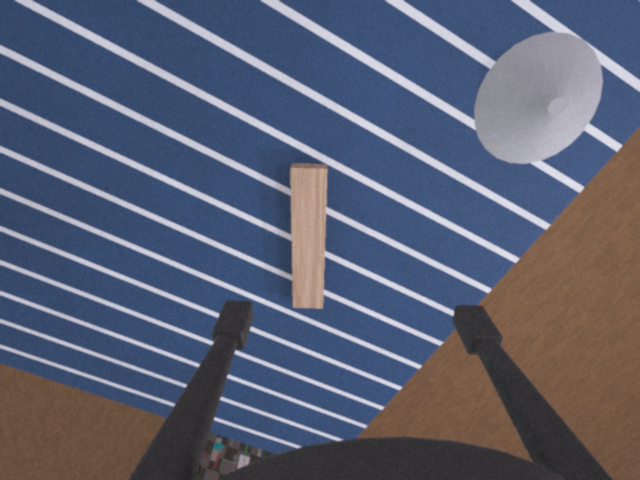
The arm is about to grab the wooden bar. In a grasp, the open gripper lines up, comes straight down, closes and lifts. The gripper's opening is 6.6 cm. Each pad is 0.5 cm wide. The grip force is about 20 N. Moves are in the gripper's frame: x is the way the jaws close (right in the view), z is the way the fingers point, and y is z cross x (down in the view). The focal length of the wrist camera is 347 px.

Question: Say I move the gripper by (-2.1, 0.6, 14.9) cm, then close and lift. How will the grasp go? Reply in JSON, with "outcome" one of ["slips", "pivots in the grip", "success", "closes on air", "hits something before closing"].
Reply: {"outcome": "closes on air"}
